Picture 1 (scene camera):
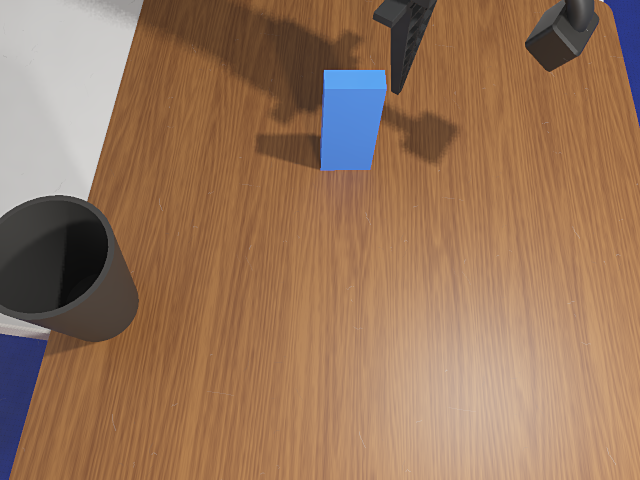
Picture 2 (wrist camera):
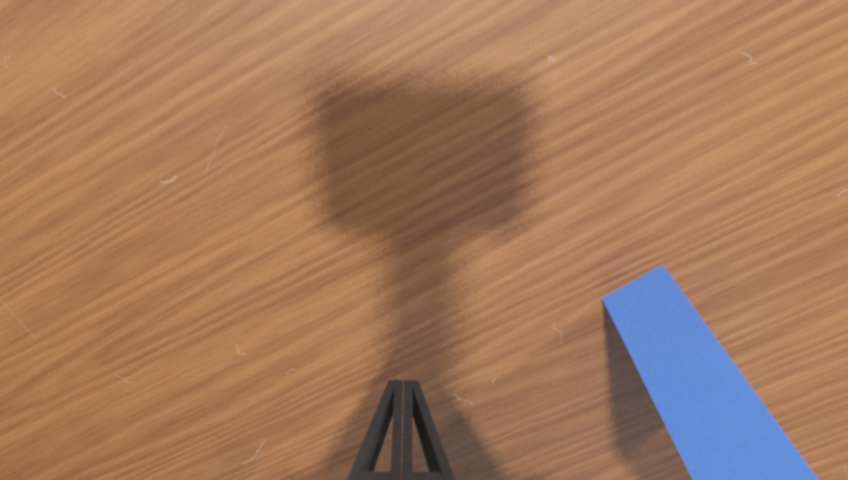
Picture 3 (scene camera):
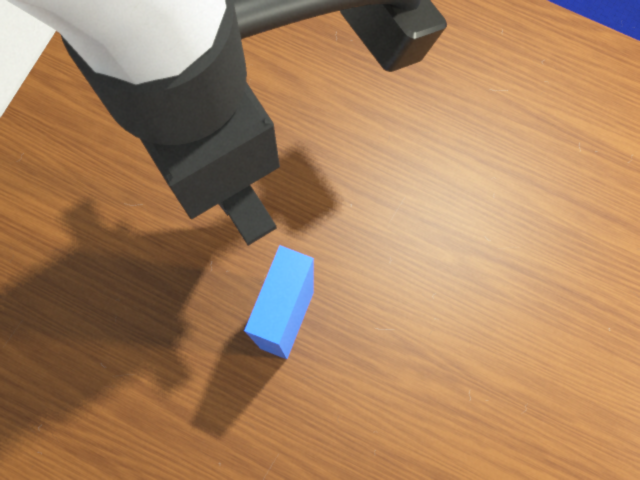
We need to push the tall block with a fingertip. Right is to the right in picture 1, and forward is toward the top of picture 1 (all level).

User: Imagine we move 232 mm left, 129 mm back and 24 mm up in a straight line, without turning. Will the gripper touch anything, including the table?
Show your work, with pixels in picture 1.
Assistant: Path of the gripper's tip: (396, 91) to (59, 214)
Height above the table: 27 mm to 51 mm
After 54 mm, a finger hits the tall block at (337, 70).
Answer: Yes.
